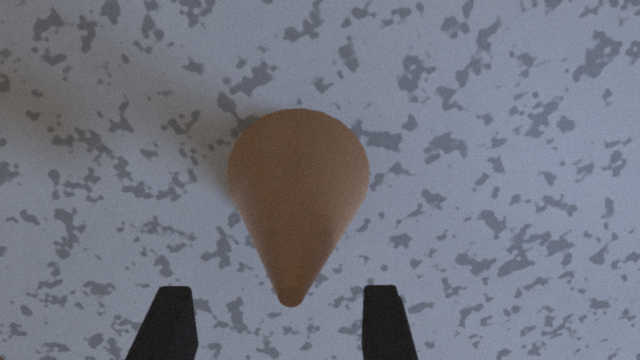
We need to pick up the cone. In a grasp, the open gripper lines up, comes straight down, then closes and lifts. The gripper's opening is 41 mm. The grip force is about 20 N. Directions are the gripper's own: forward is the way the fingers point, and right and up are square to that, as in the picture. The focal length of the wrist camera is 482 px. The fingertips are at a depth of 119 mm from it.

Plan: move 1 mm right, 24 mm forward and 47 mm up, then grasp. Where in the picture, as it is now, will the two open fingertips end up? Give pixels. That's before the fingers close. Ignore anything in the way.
(201, 102) and (364, 102)

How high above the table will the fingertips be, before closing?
46 mm

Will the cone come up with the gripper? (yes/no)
no

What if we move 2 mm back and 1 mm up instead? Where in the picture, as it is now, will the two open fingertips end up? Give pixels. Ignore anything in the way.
(193, 319) and (363, 318)

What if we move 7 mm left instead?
(168, 316) and (335, 315)

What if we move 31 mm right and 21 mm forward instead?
(319, 267) and (462, 266)

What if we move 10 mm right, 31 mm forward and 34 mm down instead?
(256, 336) and (379, 335)
